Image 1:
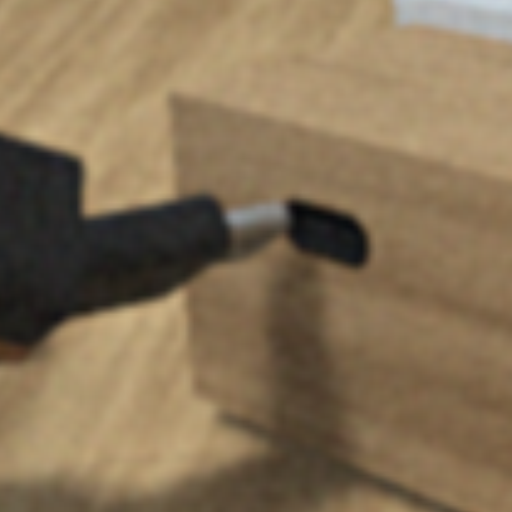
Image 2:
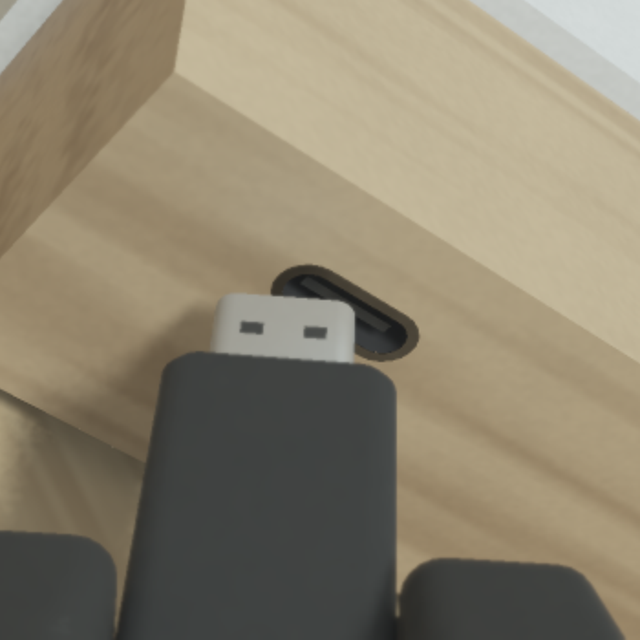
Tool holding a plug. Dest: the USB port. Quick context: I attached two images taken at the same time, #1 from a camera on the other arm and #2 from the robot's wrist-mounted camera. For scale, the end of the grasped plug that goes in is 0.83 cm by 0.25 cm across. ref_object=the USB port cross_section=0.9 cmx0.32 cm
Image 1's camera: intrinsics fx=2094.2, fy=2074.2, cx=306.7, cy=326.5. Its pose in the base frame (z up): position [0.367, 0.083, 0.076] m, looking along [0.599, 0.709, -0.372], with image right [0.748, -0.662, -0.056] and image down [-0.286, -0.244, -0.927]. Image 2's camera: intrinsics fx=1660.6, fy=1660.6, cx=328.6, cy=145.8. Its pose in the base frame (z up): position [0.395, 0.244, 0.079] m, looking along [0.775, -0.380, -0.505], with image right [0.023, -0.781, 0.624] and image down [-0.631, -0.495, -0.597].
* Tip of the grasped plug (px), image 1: [263, 231]
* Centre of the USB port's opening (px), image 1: [324, 233]
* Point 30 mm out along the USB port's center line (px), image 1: [3, 344]
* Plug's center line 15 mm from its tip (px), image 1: [101, 264]
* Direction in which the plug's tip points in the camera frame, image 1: [0.80, -0.20, 0.57]
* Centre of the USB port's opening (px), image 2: [345, 314]
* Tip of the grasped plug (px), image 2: [285, 310]
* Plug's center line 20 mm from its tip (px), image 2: [263, 565]
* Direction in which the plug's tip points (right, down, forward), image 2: [0.03, -0.55, 0.84]
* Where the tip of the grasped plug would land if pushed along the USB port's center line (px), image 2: [287, 281]
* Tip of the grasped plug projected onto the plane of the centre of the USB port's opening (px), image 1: [287, 223]

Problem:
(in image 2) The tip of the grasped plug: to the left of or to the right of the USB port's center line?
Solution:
Left

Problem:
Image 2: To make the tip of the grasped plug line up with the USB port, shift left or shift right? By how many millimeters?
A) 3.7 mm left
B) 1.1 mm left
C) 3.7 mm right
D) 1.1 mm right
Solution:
C

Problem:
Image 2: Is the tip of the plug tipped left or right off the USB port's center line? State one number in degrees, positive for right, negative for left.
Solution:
1

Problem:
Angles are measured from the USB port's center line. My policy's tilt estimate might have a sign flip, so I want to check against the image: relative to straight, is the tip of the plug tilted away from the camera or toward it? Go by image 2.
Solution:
The tip is tilted away from the camera.

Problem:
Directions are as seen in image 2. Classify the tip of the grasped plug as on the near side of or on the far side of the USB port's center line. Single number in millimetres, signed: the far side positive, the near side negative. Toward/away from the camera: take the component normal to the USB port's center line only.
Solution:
-2.6

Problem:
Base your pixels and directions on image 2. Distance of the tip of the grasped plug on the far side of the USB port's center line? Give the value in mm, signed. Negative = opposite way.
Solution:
-2.6

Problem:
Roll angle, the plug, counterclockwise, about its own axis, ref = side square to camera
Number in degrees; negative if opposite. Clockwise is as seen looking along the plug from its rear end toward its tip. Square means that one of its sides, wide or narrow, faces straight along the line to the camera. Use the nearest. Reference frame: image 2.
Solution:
1

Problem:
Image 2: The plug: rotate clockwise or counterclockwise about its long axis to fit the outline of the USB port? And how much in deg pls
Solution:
Clockwise, 35°

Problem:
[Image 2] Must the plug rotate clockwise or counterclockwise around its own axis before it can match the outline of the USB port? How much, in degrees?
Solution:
Clockwise, 35°

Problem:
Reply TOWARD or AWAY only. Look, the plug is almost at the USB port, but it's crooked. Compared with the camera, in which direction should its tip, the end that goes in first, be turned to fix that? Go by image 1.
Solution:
AWAY

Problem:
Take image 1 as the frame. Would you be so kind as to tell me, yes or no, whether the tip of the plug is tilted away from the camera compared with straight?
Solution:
No
